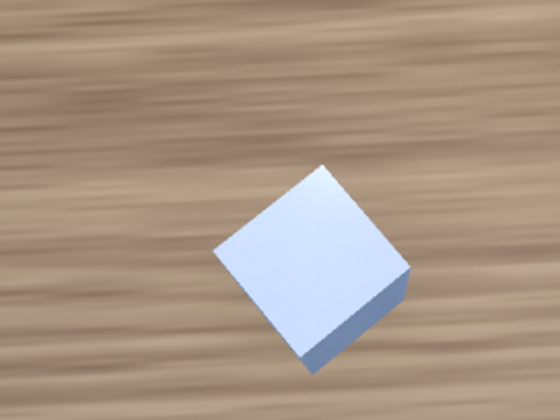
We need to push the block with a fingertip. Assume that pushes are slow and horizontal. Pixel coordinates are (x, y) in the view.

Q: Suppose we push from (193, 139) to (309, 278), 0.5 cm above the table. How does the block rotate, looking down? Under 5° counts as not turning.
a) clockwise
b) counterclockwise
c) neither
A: c
